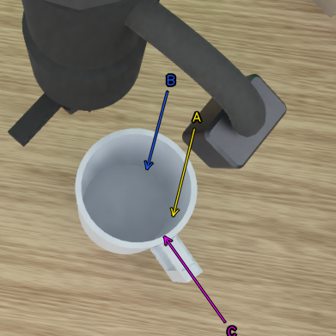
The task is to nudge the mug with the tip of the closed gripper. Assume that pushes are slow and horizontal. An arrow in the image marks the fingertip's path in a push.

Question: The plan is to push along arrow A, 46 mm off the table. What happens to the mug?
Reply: It slides, and turns clockwise by about 30° (seen from above).
